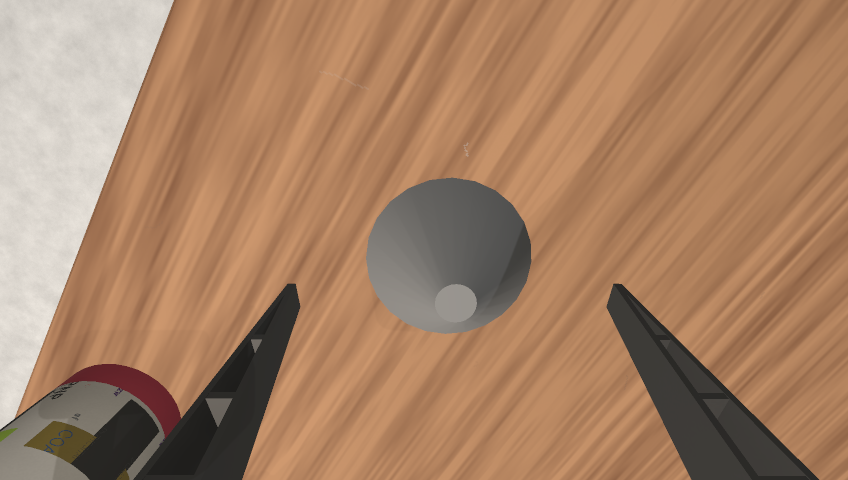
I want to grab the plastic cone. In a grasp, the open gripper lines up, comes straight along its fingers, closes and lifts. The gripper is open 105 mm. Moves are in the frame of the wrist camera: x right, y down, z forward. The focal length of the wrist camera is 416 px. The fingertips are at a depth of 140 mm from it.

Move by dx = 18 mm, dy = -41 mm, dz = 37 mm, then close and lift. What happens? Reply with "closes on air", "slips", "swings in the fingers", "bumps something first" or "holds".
closes on air

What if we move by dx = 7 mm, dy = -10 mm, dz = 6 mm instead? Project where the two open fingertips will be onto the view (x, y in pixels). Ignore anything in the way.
(324, 263) and (623, 263)

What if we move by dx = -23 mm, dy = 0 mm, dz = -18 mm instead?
(199, 303) and (557, 303)
